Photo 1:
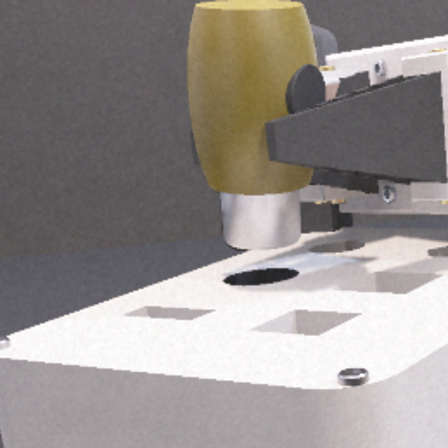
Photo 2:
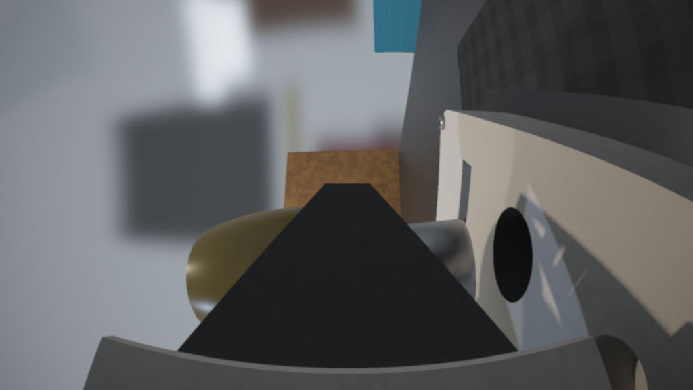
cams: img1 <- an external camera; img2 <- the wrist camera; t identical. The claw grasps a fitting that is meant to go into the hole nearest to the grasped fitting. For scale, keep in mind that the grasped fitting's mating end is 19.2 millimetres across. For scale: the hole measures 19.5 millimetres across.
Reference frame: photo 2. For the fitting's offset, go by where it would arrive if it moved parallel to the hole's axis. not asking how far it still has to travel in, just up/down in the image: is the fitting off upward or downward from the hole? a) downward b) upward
a

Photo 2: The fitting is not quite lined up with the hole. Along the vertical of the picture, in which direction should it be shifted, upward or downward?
Upward

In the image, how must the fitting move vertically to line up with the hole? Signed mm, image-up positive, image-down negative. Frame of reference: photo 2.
+2 mm

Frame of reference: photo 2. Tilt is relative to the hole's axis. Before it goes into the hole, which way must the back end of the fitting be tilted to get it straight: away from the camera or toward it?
The back end must be tilted 6° toward the camera.

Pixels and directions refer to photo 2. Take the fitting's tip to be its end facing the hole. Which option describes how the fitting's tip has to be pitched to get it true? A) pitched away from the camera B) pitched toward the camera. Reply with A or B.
A

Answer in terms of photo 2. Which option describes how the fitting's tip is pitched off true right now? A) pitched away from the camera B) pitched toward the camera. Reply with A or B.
B

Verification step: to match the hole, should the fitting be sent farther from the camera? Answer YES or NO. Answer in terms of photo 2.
NO

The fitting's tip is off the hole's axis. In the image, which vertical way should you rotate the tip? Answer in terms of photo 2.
Down

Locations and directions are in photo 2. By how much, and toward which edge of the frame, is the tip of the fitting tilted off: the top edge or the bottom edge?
4° toward the top edge
